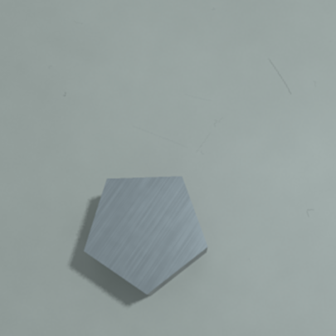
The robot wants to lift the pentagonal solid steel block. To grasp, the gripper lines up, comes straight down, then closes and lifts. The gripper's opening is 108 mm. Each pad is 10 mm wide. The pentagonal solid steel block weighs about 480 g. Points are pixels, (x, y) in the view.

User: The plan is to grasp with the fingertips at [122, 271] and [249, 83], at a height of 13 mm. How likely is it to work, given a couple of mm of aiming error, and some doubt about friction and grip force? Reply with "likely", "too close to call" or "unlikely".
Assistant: too close to call
